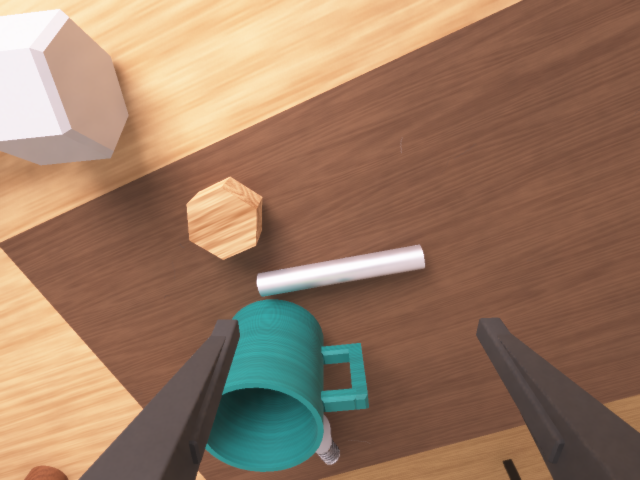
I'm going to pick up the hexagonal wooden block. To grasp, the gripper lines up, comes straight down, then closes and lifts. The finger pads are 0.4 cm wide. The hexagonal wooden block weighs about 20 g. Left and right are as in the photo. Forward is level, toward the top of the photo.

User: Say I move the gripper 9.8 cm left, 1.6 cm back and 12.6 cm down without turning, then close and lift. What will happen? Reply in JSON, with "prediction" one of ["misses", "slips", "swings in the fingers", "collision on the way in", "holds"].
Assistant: {"prediction": "collision on the way in"}

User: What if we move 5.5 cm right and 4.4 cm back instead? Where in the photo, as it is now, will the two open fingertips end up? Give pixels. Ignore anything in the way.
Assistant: (403, 428) and (608, 427)

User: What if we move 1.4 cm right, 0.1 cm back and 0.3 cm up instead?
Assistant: (283, 336) and (526, 335)

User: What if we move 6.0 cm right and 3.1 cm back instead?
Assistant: (421, 401) and (636, 401)

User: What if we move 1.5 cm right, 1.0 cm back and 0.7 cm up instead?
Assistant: (286, 370) and (529, 369)

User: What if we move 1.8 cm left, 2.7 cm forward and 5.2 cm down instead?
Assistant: (215, 191) and (394, 189)

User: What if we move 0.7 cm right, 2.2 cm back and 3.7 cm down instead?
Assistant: (278, 313) and (451, 312)

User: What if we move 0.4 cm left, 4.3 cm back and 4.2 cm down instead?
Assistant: (257, 344) and (415, 343)
